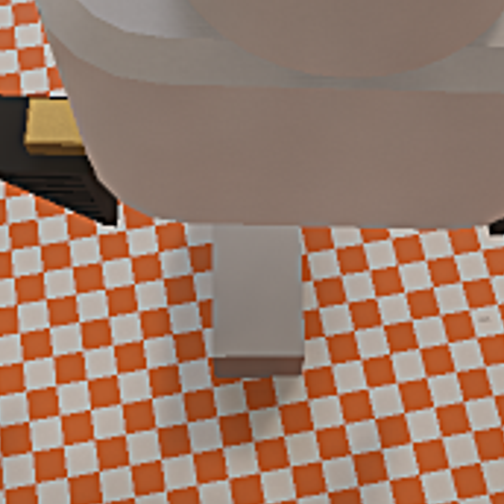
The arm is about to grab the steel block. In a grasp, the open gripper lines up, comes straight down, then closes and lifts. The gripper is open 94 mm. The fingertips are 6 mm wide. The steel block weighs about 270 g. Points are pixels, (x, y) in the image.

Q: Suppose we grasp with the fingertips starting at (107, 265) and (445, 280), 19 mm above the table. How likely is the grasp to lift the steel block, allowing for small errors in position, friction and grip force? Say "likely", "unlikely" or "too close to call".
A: likely
